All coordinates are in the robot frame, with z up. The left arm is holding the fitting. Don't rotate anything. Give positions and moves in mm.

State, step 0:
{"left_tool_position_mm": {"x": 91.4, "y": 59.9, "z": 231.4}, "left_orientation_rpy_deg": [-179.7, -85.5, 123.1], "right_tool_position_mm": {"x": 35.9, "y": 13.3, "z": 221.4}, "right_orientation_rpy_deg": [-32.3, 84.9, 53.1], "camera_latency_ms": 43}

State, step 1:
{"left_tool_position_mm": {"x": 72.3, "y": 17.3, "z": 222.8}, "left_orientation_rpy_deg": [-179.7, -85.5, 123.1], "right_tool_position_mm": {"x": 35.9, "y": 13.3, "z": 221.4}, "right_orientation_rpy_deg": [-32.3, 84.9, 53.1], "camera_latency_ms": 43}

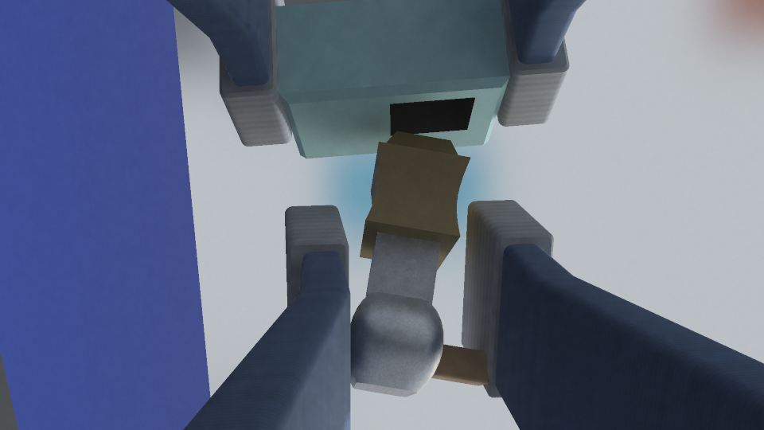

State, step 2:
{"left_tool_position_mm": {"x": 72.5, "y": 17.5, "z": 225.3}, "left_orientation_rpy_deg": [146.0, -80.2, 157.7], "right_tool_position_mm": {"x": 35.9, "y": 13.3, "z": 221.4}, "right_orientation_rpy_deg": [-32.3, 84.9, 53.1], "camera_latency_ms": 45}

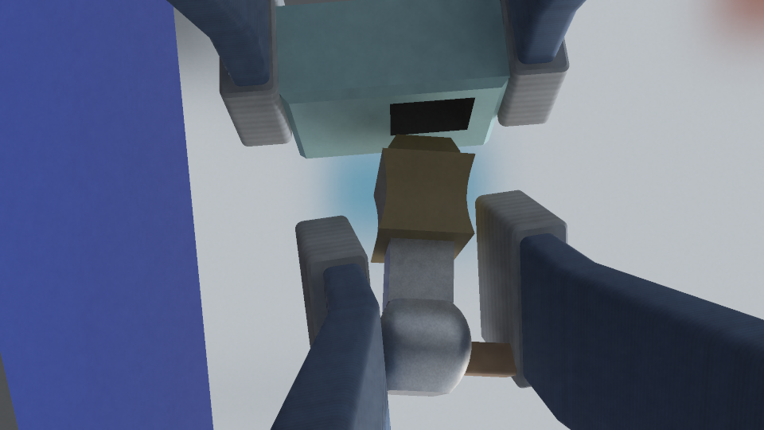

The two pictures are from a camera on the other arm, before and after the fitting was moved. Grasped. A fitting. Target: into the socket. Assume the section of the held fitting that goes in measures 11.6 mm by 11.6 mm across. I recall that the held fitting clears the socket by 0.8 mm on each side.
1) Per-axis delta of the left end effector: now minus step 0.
{"x": -18.9, "y": -42.4, "z": -6.1}
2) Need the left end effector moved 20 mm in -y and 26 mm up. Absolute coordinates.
{"x": 72.5, "y": -2.5, "z": 251.3}
